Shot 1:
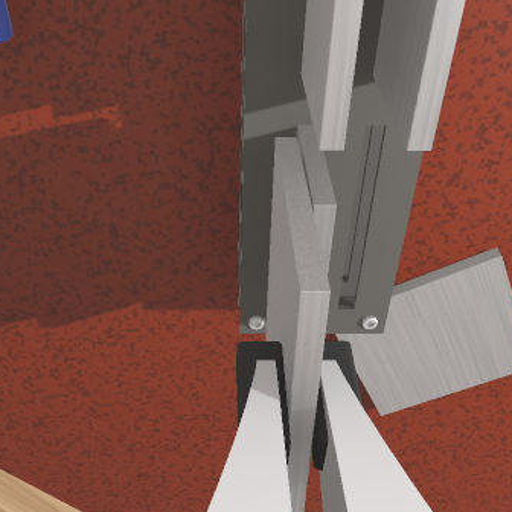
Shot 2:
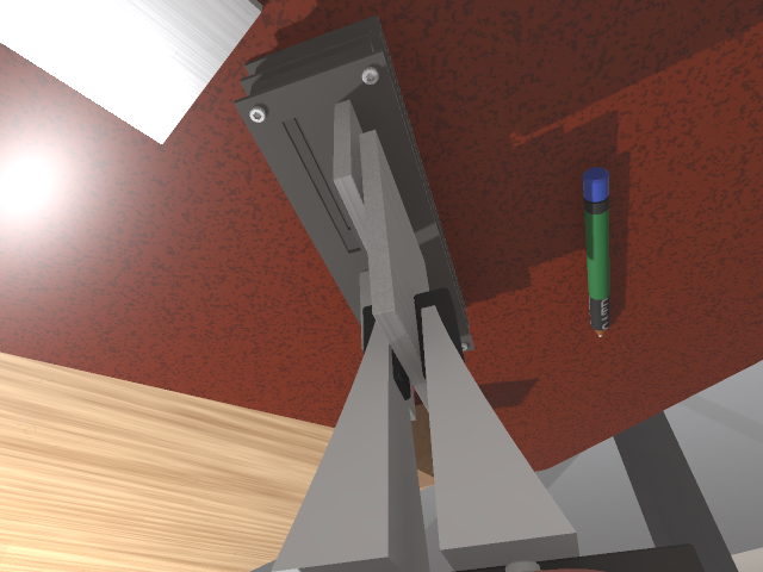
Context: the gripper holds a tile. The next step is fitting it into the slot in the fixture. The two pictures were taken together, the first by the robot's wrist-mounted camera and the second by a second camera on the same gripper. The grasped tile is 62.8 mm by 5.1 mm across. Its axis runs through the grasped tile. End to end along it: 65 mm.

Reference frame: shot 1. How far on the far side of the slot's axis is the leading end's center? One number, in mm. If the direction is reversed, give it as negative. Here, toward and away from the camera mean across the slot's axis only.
-9.1

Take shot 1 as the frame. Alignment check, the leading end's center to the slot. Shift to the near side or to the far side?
far side

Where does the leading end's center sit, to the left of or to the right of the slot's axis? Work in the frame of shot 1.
left

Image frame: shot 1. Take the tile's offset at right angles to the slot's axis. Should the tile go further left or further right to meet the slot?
right

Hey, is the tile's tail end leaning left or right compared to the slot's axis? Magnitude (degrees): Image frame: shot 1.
right, 1°

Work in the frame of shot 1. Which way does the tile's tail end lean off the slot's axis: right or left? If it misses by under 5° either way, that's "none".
none

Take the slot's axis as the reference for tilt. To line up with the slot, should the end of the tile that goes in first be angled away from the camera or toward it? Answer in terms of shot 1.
toward
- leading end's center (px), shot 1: (279, 247)
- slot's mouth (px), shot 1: (359, 227)
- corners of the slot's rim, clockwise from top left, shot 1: (365, 125), (386, 125), (354, 309), (337, 309)
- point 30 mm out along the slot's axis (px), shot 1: (377, 291)
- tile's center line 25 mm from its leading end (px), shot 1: (286, 300)
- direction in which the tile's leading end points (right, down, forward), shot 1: [-0.02, -0.62, 0.79]
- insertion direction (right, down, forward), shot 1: [-0.02, -0.67, 0.74]
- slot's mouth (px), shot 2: (326, 193)
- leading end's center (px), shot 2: (396, 205)
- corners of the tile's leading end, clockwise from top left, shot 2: (358, 134), (375, 129), (424, 260), (411, 264)
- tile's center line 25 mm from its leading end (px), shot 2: (403, 260)
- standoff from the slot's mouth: 14.1 mm
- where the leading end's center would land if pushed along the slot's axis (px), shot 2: (393, 180)
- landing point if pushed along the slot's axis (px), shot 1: (276, 219)
